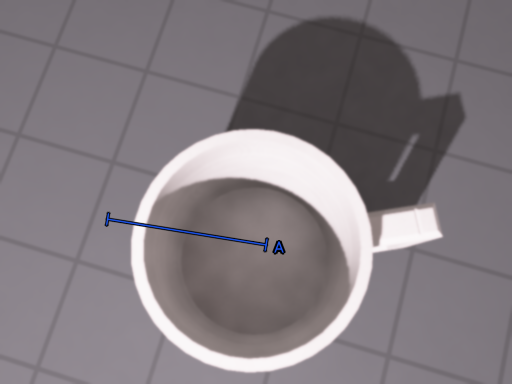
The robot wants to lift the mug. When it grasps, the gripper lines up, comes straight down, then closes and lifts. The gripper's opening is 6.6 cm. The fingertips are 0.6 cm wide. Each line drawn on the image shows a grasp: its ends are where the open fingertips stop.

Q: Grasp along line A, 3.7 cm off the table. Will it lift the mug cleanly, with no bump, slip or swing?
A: Yes.
